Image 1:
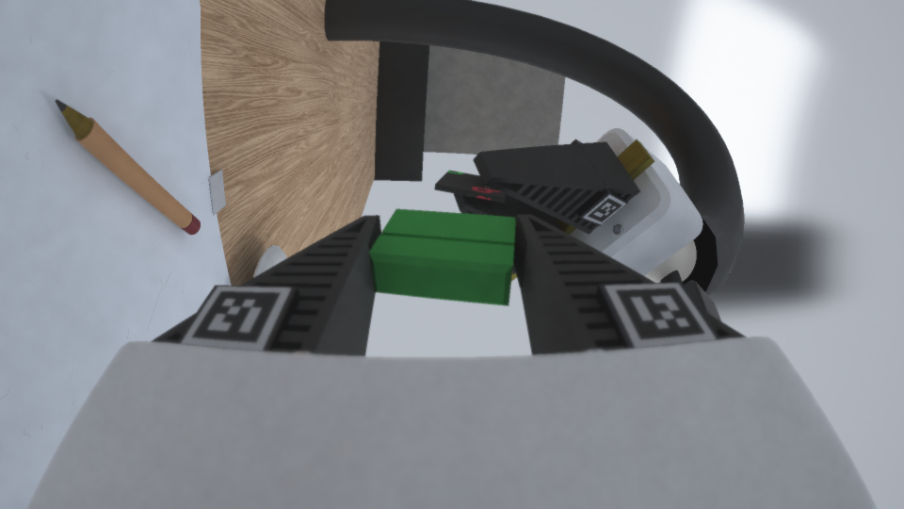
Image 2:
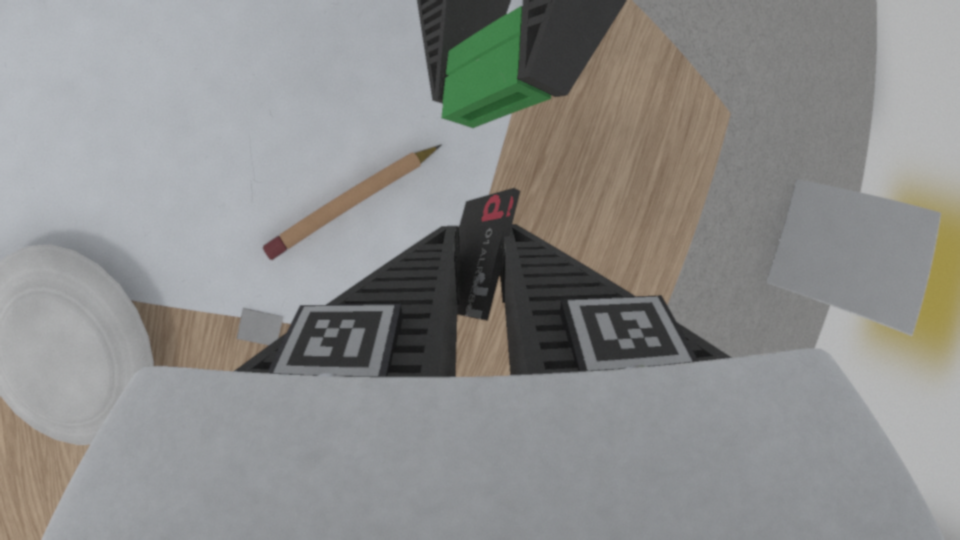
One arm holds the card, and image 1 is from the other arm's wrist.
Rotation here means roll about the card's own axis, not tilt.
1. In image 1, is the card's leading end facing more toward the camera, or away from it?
Toward
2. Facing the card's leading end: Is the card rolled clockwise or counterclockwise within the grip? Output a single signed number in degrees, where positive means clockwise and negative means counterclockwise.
-31.3
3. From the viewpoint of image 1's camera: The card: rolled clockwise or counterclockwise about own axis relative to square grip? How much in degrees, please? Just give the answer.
31.3° counterclockwise
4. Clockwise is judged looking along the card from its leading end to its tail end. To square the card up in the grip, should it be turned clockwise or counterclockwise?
Clockwise
